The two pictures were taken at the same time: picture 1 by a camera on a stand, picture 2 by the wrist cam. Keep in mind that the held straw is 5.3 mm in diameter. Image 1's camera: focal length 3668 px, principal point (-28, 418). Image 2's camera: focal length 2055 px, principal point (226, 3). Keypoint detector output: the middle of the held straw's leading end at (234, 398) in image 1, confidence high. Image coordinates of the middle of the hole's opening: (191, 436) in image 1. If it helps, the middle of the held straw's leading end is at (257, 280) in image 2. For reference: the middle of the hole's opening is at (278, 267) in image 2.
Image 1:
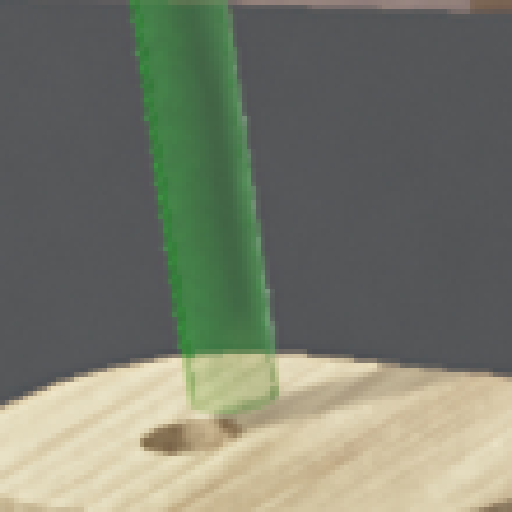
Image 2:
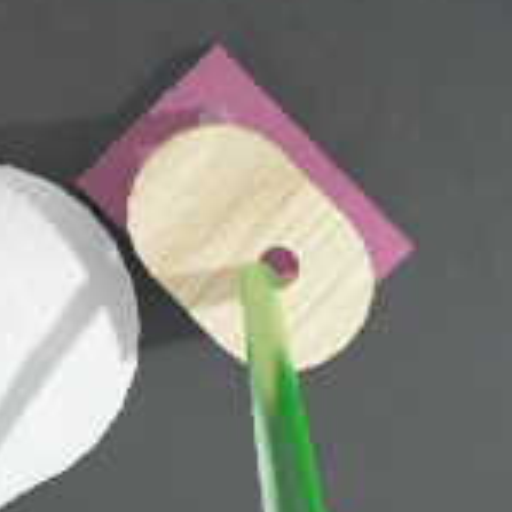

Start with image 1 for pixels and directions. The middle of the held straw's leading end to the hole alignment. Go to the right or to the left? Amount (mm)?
2.7 mm left

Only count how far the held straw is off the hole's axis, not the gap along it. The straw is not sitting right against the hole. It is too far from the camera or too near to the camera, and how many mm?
Too far from the camera, by 2.0 mm.

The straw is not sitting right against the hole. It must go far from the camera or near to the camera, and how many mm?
Near to the camera, by 2.0 mm.
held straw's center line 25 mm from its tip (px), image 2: (263, 317)
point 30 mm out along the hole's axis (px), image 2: (288, 311)
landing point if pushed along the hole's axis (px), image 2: (257, 278)
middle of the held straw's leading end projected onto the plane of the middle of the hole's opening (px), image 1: (237, 418)

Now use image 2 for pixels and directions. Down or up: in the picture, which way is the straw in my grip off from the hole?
down

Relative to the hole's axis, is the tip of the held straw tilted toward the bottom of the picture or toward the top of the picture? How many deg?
0°

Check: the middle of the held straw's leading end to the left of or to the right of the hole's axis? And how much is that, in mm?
2.9 mm left

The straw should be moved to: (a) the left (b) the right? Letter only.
b
